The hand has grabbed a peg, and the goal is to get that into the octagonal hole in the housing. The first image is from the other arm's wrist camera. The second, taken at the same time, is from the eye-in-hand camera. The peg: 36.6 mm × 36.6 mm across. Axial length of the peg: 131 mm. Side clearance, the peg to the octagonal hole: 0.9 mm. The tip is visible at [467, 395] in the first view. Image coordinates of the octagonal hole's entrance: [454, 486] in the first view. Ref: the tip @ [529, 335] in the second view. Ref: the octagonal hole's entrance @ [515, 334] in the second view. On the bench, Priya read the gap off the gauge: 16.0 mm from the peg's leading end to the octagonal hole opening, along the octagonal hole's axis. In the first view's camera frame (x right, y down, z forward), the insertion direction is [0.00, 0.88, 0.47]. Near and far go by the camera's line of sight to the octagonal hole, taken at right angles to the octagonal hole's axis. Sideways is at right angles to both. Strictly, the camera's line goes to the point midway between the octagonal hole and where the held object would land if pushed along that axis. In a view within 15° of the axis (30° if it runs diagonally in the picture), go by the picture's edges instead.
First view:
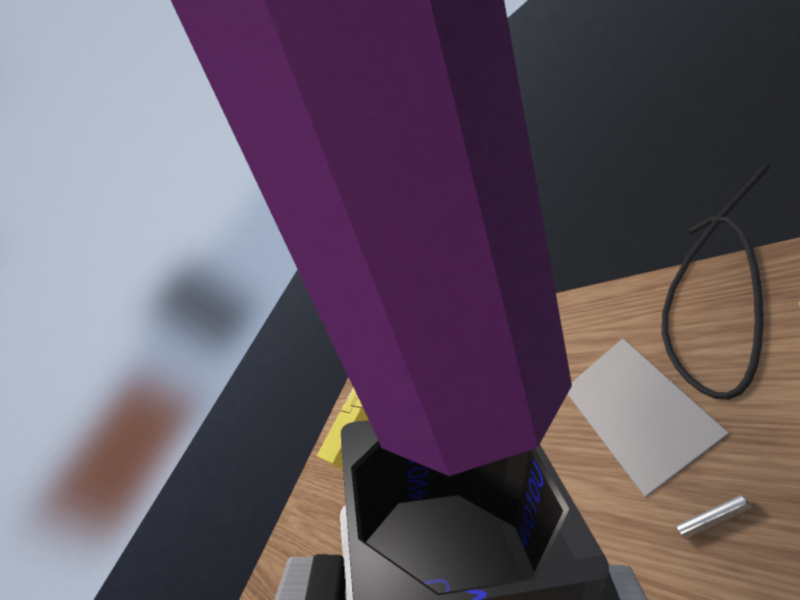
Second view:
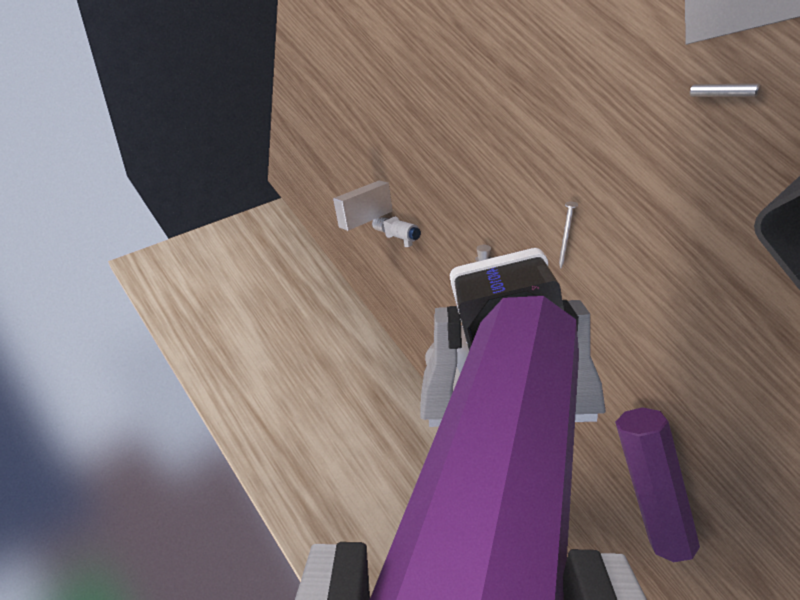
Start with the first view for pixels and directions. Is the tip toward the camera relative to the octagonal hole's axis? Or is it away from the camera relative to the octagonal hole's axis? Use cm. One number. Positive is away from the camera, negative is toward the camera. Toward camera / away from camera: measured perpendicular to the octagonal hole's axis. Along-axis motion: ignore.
+0.89

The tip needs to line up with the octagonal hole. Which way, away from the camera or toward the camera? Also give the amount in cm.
Toward, 0.89 cm

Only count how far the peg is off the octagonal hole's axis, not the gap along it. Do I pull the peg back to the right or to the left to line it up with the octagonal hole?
left

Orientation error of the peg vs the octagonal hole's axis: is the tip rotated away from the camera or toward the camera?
Away

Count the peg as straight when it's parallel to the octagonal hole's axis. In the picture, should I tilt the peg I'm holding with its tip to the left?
Yes

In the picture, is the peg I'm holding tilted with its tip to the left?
No
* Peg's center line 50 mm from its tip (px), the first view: [388, 149]
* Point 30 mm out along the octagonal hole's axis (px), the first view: [465, 363]
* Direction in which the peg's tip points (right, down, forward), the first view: [0.31, 0.83, 0.47]
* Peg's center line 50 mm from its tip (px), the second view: [510, 419]
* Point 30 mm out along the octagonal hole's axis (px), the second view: [530, 374]
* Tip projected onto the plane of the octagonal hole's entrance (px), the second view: [521, 317]
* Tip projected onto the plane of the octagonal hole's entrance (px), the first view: [461, 454]
